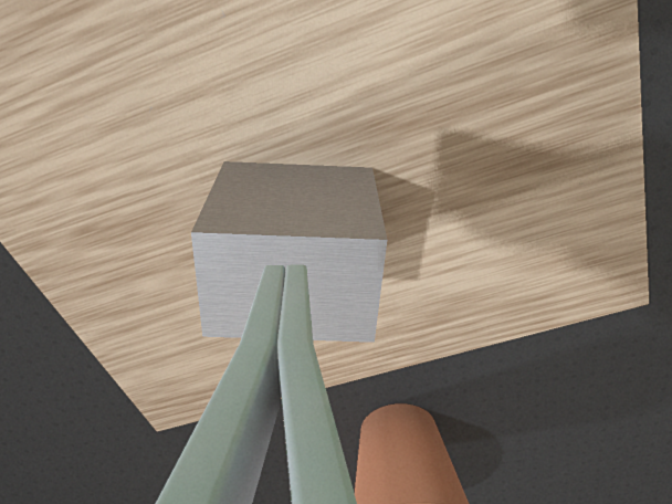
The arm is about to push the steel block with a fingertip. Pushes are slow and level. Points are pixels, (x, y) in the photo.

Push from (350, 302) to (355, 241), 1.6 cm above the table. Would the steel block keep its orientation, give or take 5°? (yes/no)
no
